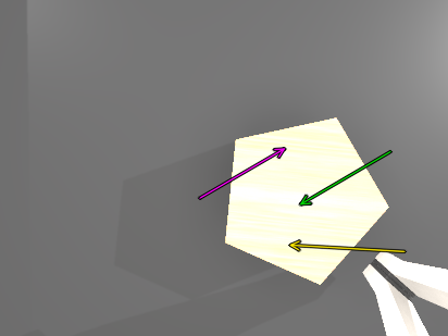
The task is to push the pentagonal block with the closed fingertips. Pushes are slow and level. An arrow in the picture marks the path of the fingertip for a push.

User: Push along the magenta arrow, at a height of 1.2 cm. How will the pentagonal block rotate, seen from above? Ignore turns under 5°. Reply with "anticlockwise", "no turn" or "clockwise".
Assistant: clockwise

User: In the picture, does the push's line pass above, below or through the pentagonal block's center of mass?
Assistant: Above it

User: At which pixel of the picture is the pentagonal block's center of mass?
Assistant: (295, 191)

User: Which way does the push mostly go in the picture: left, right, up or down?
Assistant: right

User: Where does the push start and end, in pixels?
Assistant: From (199, 198) to (284, 149)
